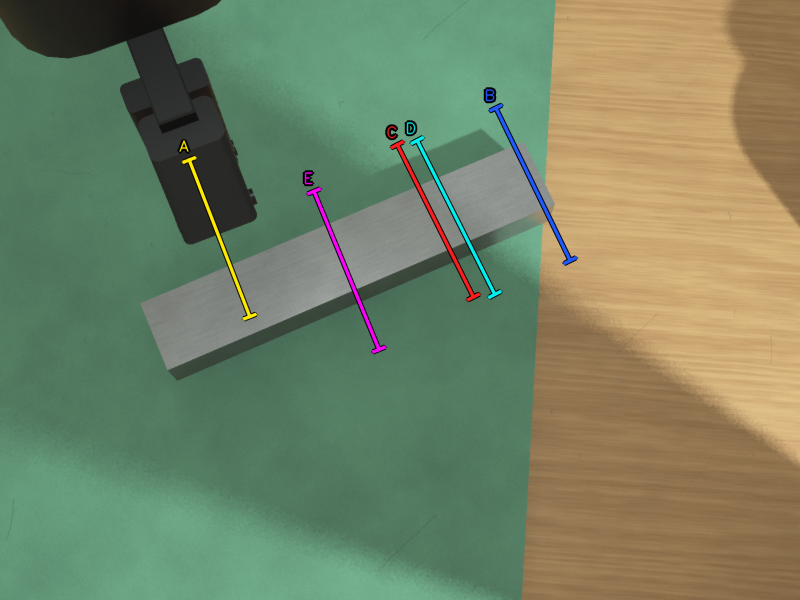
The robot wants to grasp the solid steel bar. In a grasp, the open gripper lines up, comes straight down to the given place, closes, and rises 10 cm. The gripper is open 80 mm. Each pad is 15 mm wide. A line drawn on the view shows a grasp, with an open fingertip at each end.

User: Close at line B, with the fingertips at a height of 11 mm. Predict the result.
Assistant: It swings in the fingers, since they grip too far from its center of mass.
